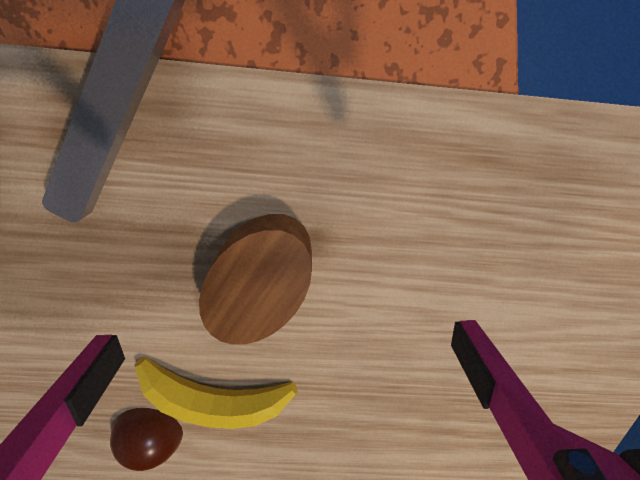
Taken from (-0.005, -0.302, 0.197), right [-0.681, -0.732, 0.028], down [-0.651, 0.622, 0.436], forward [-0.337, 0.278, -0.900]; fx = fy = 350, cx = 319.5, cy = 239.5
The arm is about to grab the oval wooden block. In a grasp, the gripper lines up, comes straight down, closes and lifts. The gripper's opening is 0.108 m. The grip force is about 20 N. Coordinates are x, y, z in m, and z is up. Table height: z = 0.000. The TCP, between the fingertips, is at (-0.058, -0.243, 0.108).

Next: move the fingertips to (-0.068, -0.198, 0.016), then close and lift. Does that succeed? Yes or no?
Yes

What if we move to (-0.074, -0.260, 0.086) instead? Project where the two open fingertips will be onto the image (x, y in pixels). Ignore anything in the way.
(213, 305) and (493, 294)

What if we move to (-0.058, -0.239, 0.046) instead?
(178, 260) and (399, 252)

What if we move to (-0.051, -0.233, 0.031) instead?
(170, 244) and (376, 237)
